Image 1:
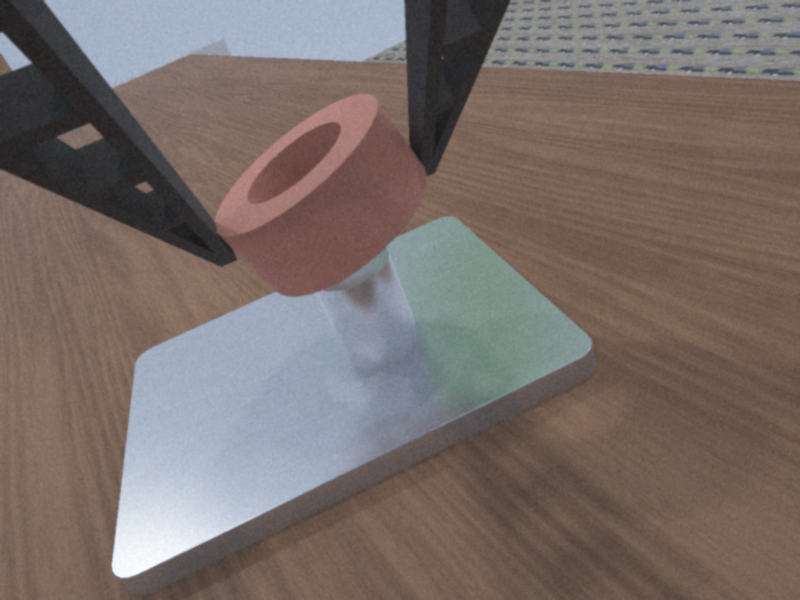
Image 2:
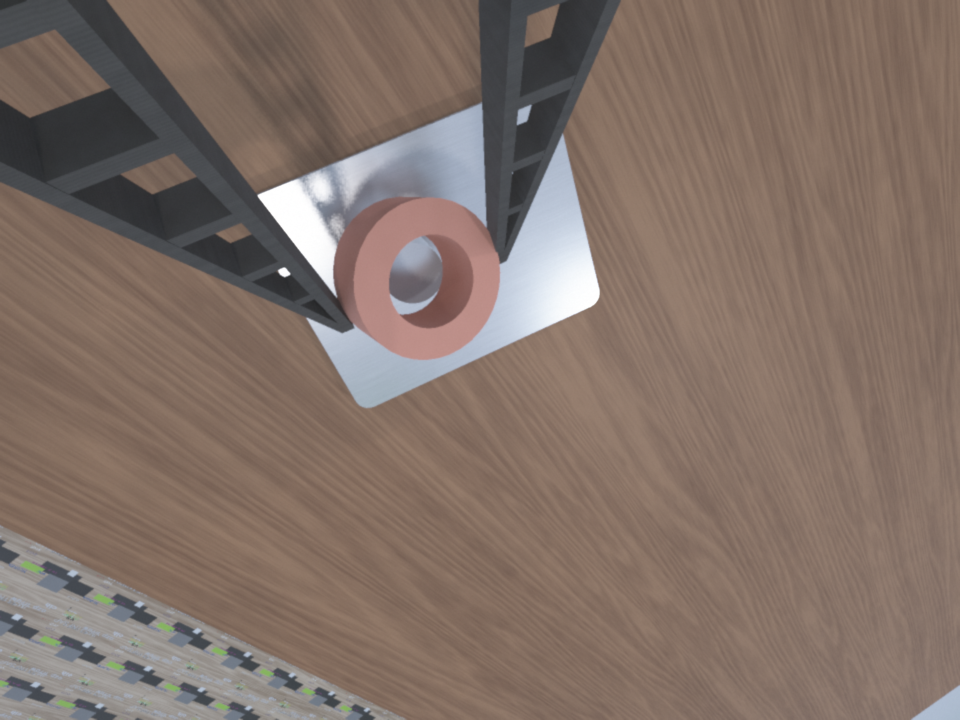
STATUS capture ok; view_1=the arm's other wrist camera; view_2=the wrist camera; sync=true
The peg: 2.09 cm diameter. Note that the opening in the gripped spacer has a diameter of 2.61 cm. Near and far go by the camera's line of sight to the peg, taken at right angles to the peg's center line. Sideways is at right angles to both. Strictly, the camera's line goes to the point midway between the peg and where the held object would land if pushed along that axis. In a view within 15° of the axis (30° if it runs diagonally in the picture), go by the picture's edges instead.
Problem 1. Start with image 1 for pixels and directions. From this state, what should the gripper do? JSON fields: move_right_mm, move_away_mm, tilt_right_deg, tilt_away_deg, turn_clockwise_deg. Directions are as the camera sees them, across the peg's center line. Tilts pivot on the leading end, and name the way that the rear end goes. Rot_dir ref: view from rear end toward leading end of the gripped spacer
{"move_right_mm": -3.1, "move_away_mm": 5.2, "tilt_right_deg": 16, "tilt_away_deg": 1, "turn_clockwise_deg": 0}
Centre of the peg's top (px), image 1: (349, 266)
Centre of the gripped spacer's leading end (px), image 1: (346, 224)
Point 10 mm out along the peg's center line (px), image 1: (335, 232)
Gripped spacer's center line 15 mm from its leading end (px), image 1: (305, 176)
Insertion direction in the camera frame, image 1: [0.31, 0.79, 0.53]
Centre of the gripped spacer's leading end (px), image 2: (405, 273)
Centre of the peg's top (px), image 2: (413, 274)
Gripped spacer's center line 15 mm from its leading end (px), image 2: (426, 280)
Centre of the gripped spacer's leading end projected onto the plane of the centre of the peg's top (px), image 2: (399, 262)
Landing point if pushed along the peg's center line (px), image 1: (364, 270)
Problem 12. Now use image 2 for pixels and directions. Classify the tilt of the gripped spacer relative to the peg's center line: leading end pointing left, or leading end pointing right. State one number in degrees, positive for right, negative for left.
-16
